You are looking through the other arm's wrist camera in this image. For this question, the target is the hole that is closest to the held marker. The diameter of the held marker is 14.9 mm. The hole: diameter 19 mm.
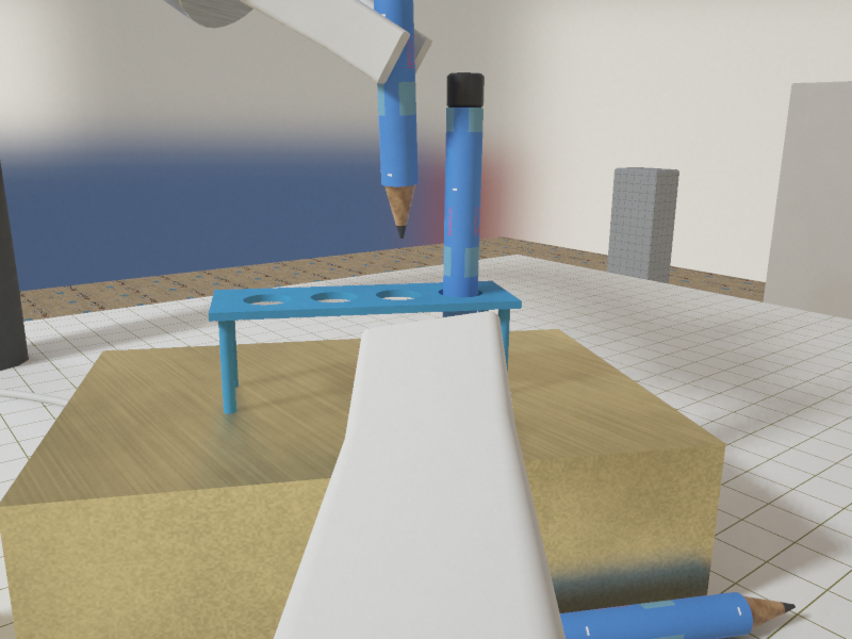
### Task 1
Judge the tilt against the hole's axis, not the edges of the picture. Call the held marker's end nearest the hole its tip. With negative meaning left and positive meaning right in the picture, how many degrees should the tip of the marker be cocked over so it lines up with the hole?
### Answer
-2°

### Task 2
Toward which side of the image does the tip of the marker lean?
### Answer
Right

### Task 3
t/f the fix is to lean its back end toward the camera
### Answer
false

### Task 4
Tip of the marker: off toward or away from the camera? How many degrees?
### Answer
Away, 5°

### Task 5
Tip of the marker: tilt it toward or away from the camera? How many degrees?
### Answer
Toward, 5°

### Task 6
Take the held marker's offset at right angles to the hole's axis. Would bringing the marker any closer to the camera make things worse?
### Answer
No

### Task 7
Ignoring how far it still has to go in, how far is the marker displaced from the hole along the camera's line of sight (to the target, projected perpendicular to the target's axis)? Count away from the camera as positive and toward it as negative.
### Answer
+3.4 mm

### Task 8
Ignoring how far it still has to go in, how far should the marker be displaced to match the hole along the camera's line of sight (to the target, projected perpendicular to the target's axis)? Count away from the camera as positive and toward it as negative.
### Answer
-3.4 mm

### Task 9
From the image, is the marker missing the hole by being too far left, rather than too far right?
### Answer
No

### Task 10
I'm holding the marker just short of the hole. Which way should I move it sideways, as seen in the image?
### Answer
Left.
